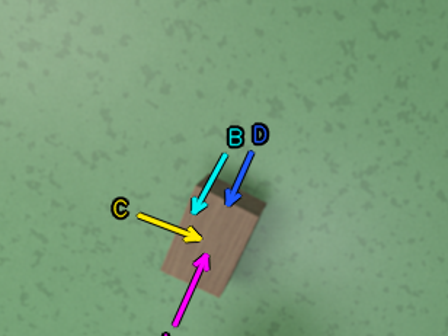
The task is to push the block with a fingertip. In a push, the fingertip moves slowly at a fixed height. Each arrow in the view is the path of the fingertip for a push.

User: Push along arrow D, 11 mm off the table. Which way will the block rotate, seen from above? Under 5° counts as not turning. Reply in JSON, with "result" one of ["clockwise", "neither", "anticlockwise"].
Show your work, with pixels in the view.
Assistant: The push goes from (251, 152) to (228, 203).
In the view, it goes mostly down.
The center of mass is at (214, 236).
The push's line passes through the center of mass.
Pushing down, through the center of mass, slides it with almost no turn.
Answer: {"result": "neither"}
